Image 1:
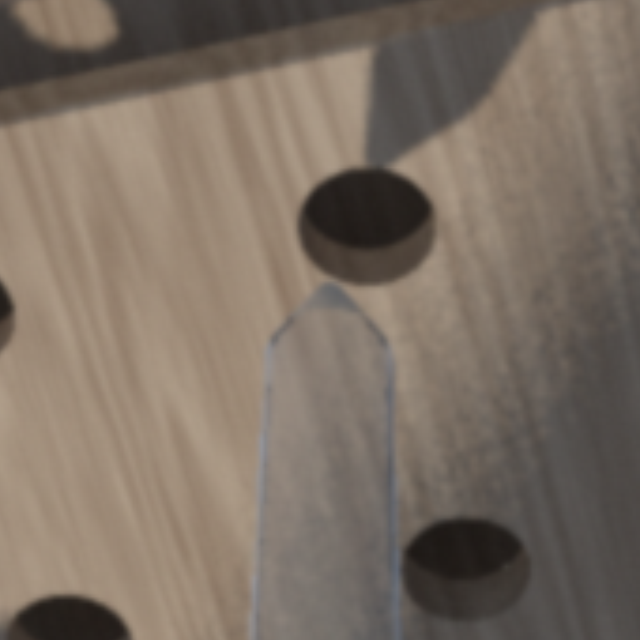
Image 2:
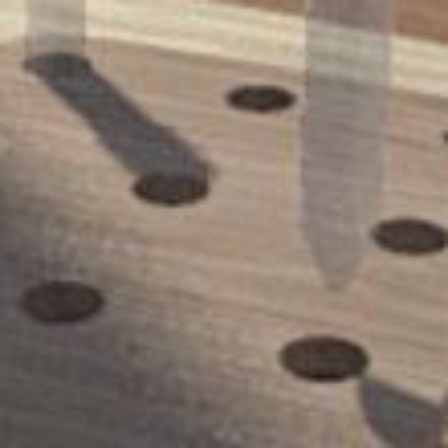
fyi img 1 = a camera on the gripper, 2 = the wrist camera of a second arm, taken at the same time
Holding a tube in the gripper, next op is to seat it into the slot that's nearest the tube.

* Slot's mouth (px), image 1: [367, 227]
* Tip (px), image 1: [329, 295]
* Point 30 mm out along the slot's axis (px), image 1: [370, 472]
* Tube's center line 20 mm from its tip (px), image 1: [327, 463]
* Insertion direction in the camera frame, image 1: [0.02, -0.39, 0.92]
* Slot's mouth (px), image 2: [324, 358]
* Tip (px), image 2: [335, 287]
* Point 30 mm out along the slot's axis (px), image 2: [336, 129]
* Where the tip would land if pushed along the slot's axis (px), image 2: [332, 347]
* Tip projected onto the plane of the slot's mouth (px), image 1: [330, 234]

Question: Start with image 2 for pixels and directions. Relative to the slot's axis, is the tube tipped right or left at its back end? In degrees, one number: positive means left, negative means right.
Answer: 0

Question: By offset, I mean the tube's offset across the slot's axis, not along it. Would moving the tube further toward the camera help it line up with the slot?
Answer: Yes

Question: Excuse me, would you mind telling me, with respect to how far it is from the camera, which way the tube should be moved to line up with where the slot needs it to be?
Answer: Nearer the camera
